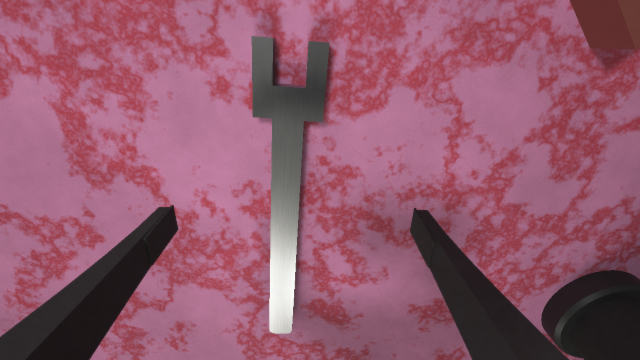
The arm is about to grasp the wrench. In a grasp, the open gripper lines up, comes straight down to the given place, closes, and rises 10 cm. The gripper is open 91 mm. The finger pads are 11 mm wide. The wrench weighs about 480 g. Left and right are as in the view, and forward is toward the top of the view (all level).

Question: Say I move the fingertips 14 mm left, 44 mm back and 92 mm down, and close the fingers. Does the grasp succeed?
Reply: Yes.

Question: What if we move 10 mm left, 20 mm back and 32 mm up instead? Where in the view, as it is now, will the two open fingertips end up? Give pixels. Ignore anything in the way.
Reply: (114, 326) and (402, 326)

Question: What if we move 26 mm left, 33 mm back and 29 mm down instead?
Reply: (159, 243) and (337, 244)
